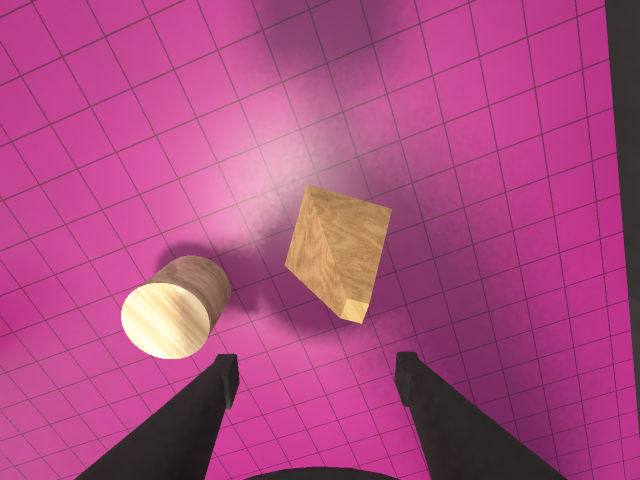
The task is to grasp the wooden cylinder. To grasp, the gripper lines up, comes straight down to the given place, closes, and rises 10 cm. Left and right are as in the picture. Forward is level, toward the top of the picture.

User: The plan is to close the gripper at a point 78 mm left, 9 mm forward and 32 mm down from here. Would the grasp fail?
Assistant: No
